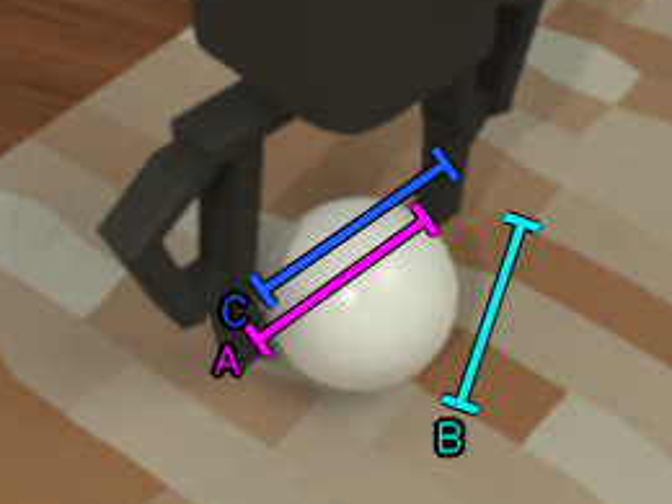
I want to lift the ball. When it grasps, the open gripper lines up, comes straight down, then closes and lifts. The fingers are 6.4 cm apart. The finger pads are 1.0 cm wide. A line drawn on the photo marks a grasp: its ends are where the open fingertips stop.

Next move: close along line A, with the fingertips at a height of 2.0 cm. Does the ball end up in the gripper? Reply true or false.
true
